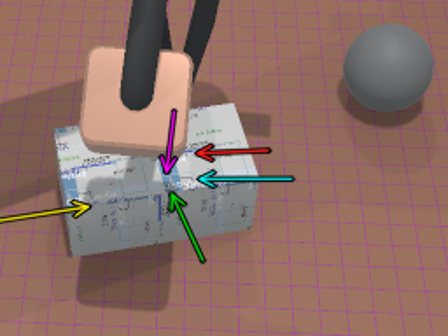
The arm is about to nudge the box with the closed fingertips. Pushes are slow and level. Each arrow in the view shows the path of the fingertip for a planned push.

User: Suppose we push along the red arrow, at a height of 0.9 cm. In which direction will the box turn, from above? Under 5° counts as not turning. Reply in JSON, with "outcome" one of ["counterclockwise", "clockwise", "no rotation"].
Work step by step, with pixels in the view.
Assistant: The push goes from [268, 150] to [197, 153].
In the view, it goes mostly left.
The center of mass is at [153, 179]. Projected to the push's height, it's at [153, 194].
The push's line passes above the center of mass.
Pushing left, above the center of mass, turns it counterclockwise.
Answer: {"outcome": "counterclockwise"}
